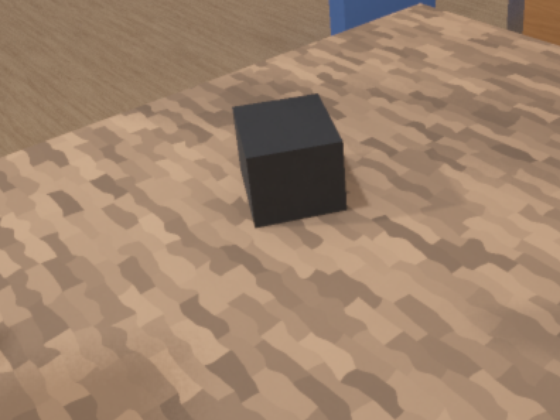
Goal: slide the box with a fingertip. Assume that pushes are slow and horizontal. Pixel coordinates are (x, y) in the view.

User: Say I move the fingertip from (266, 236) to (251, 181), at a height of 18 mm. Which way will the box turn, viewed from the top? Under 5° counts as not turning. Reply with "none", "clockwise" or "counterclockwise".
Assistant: clockwise
